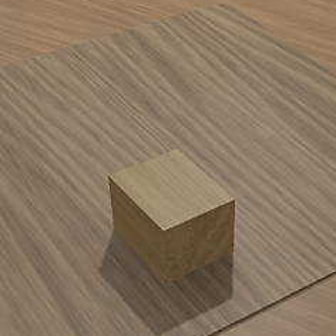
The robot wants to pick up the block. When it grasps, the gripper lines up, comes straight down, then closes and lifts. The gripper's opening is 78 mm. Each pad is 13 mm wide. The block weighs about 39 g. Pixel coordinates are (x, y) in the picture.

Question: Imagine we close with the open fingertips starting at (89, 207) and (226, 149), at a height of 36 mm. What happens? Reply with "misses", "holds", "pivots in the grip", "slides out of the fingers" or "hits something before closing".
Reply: misses
